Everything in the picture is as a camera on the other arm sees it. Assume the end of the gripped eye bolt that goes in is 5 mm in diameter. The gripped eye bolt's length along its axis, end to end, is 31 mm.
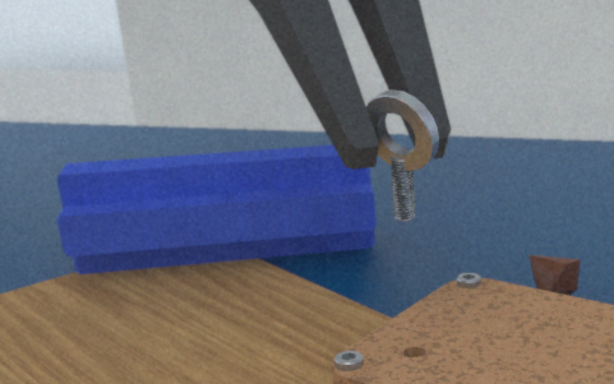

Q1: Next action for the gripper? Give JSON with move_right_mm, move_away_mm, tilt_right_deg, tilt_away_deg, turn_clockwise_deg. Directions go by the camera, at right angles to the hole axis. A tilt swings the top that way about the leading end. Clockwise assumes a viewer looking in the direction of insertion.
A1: {"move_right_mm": 0.5, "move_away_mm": -10.8, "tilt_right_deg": -1, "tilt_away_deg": 16, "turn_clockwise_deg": 0}
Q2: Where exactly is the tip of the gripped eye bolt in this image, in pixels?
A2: (404, 215)
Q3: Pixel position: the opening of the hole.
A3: (413, 351)
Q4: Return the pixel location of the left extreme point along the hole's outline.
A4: (401, 351)
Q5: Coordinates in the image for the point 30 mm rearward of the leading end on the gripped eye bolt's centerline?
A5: (399, 98)
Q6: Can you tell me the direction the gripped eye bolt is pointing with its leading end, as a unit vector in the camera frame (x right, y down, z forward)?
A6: [-0.03, 0.77, 0.64]
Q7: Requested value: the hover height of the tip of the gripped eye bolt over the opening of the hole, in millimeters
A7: 29.6 mm
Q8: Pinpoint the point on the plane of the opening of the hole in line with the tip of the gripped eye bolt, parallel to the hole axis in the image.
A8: (410, 331)
